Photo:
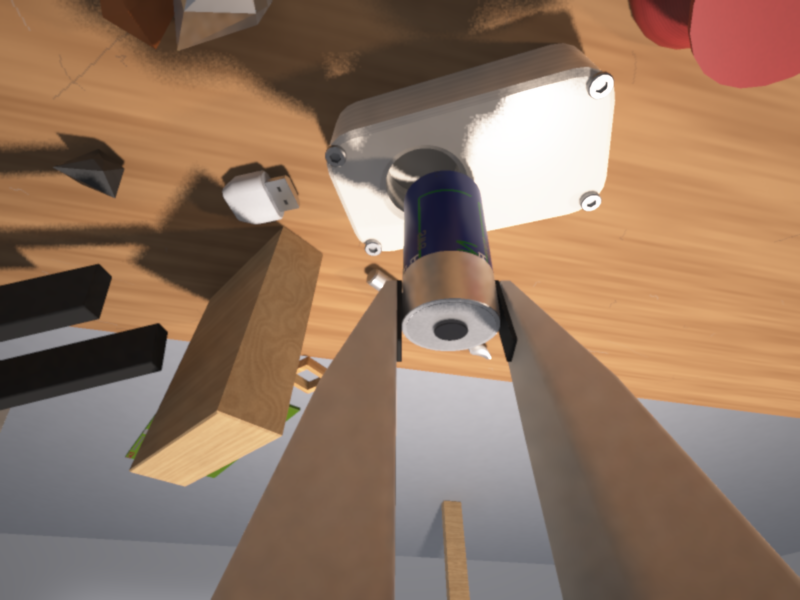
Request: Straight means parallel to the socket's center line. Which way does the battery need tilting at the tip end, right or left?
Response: Left

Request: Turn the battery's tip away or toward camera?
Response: away

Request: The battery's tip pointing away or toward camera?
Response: toward

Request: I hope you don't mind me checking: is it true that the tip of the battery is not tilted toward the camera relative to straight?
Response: No

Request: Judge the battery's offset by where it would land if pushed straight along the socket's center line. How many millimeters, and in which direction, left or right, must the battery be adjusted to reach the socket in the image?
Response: 5.9 mm, left

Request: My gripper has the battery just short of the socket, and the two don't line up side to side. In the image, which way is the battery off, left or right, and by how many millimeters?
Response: Right, 5.9 mm

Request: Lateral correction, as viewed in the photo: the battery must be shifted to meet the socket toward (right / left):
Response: Left

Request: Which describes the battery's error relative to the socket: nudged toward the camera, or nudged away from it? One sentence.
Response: It's nudged away from the camera.

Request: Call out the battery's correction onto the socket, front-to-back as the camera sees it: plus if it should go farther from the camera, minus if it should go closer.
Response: -2.5 mm

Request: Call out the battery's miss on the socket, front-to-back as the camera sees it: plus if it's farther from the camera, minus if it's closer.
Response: +2.5 mm
